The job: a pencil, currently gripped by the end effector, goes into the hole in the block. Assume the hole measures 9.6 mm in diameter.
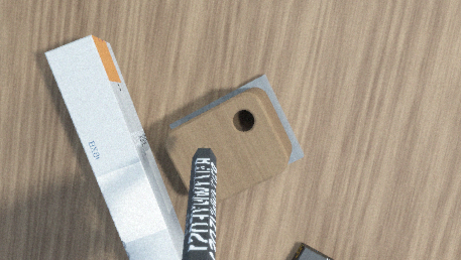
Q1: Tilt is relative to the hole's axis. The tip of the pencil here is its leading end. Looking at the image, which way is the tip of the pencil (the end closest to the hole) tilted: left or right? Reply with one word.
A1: left

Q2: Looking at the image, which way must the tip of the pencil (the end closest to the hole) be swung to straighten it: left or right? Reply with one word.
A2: right

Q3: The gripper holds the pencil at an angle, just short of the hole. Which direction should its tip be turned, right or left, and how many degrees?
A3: Right, 9 degrees

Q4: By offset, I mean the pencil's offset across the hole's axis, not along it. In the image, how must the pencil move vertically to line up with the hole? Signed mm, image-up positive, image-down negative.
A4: +5.8 mm

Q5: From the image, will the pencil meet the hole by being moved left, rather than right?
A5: No

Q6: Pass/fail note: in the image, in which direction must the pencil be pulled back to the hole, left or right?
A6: Right

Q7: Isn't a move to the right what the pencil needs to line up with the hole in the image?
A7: Yes

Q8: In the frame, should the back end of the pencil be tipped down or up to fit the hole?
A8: up

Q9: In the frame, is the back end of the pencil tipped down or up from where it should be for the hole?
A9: down

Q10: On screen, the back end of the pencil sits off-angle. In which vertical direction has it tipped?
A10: Down
